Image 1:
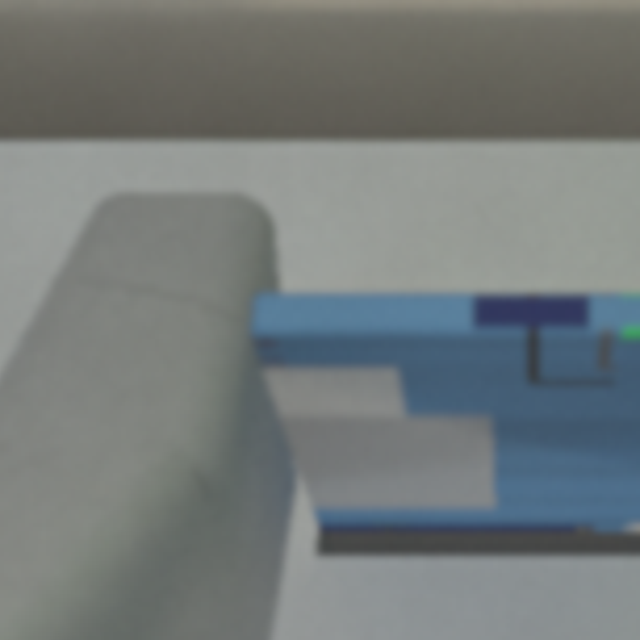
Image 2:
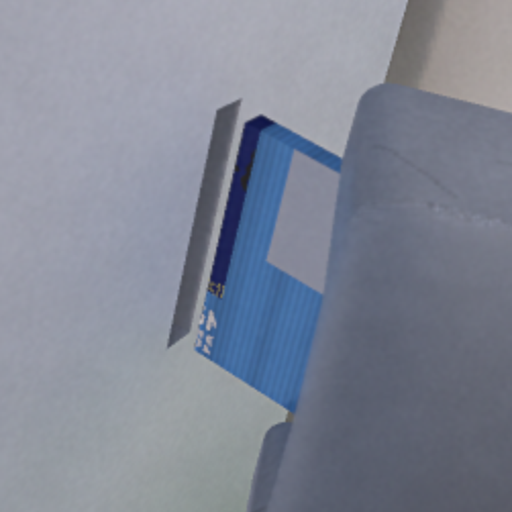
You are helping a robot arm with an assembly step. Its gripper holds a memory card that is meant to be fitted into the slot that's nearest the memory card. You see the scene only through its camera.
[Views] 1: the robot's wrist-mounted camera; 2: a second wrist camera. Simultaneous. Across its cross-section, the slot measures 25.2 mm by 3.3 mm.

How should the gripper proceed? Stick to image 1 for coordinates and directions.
It's lined up and straight, so guide it straight in.
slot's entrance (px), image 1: (514, 531)
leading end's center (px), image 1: (511, 515)
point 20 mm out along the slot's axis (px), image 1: (515, 424)
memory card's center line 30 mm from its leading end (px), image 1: (510, 328)
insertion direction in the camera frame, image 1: [0.00, 0.53, 0.84]
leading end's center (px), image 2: (224, 237)
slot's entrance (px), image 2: (202, 230)
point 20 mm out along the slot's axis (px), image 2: (399, 348)
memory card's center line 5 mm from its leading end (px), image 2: (271, 265)
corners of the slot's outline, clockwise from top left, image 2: (216, 109), (242, 97), (190, 332), (166, 349)
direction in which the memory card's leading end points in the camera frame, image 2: [-0.85, -0.44, 0.30]
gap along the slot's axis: 2 mm
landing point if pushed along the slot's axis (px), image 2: (206, 226)
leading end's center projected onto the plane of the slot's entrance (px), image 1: (511, 524)
